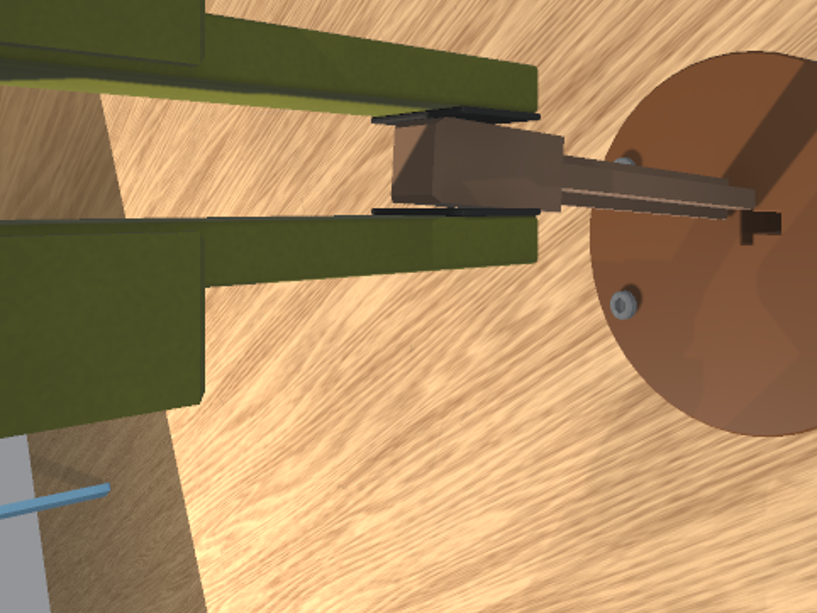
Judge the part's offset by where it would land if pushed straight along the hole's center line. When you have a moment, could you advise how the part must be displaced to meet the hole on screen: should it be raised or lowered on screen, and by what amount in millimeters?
Lowered, 4.7 mm
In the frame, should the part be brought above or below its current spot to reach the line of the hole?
Below
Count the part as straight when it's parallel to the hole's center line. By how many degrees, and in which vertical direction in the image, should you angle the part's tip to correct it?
4° up
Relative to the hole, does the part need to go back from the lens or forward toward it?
Forward toward the lens, 5.0 mm.
